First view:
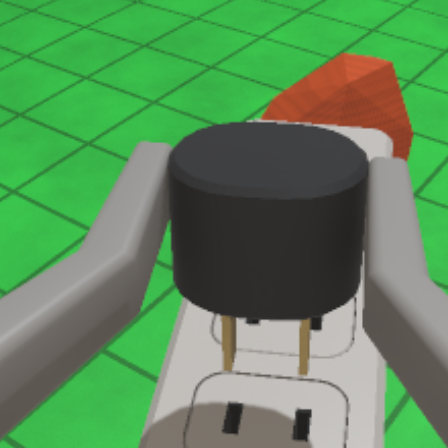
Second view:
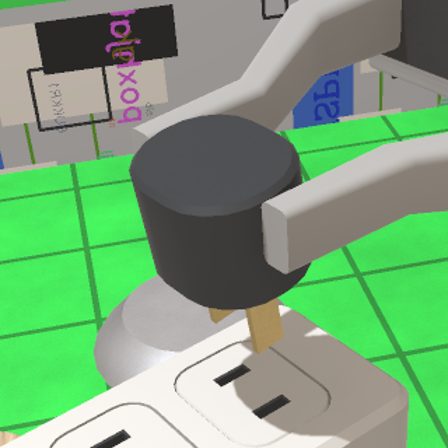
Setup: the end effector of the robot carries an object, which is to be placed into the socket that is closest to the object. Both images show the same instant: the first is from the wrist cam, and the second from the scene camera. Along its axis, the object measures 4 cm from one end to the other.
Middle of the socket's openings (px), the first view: (267, 421)
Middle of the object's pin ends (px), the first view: (266, 363)
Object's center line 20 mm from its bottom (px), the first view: (267, 264)
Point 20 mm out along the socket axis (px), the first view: (267, 344)
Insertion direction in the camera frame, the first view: [-0.06, 0.84, 0.53]
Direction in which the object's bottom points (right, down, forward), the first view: [-0.05, 0.91, 0.42]
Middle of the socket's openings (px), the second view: (251, 390)
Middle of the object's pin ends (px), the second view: (247, 329)
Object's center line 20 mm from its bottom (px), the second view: (230, 249)
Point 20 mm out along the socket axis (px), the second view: (245, 311)
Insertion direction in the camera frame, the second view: [0.06, 0.79, 0.61]
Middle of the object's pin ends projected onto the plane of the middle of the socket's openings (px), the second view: (251, 390)
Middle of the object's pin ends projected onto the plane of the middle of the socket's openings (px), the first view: (267, 421)
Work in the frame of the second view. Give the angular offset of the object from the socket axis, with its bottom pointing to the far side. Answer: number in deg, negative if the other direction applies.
5
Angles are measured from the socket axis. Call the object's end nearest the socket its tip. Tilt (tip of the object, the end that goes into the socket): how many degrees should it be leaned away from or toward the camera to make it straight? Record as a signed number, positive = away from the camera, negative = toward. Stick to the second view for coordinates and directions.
-5°
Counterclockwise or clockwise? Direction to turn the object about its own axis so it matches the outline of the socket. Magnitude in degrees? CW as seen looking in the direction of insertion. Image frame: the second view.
Clockwise, 2°
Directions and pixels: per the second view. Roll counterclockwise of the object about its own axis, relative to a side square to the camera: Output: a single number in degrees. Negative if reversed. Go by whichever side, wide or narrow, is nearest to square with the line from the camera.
33
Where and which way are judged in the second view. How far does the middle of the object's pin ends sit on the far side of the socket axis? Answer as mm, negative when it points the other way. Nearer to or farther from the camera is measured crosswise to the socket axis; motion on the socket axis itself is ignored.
0.0
